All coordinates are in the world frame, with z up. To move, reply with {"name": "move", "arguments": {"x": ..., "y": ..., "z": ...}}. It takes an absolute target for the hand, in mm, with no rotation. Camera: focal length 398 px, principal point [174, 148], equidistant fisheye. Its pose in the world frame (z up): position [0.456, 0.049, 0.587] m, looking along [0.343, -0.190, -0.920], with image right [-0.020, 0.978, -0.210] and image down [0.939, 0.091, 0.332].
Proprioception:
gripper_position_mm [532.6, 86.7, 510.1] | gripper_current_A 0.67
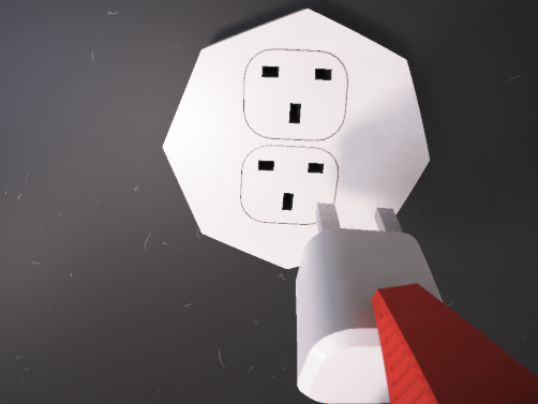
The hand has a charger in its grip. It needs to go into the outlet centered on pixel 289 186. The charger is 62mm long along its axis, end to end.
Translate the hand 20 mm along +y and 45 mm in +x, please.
{"name": "move", "arguments": {"x": 577.6, "y": 106.7, "z": 510.1}}
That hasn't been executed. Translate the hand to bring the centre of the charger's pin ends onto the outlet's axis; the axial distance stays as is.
{"name": "move", "arguments": {"x": 534.0, "y": 66.5, "z": 510.1}}
